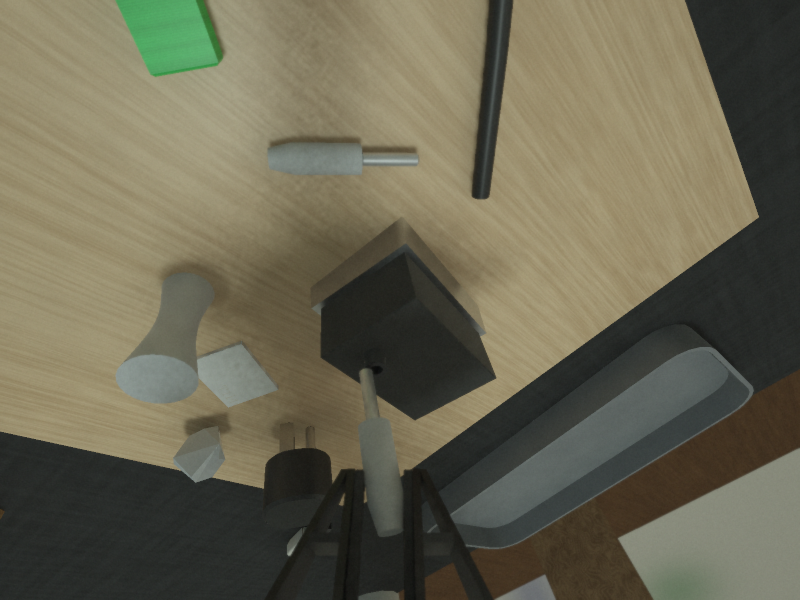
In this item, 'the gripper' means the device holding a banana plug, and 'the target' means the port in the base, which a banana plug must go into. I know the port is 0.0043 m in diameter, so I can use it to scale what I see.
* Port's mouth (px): (376,370)
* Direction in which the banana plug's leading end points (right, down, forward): [-0.19, -0.72, 0.67]
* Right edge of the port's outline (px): (382,369)
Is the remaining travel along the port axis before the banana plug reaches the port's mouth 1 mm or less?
Yes
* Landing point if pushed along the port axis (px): (365,369)
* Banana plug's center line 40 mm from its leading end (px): (387,511)
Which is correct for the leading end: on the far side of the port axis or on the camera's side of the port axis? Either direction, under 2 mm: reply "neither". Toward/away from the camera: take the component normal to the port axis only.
neither
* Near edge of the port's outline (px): (375,365)
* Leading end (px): (365,370)
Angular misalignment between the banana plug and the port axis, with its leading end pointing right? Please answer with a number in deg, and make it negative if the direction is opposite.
-3
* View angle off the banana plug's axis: 57 degrees
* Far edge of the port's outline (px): (376,374)
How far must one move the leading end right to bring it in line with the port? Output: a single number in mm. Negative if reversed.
3
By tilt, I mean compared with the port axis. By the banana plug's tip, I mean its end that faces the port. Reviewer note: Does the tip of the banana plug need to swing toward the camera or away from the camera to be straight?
The tip needs to swing 5° away from the camera.
